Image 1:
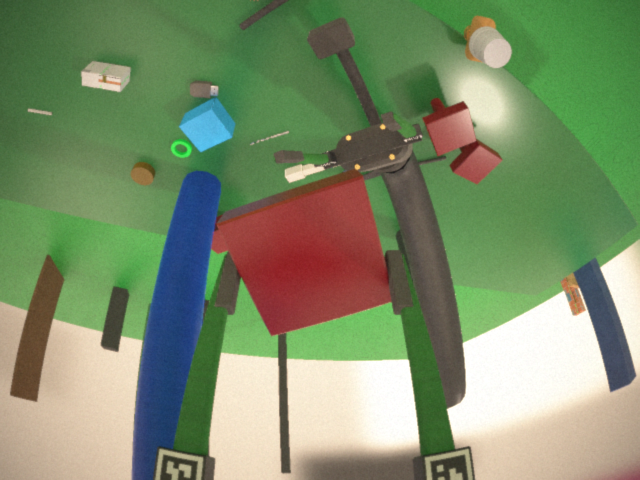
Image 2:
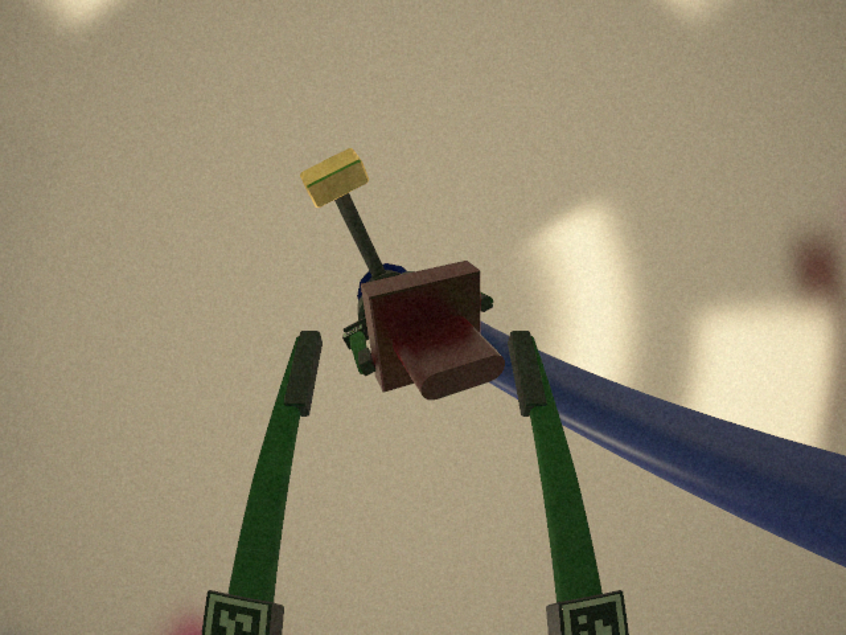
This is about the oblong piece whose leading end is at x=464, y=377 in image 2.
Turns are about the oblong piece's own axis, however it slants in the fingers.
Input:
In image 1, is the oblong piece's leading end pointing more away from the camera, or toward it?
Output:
away

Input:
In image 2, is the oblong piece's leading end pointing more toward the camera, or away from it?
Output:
toward

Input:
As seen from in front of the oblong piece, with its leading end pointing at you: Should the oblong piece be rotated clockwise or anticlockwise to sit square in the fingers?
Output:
anticlockwise
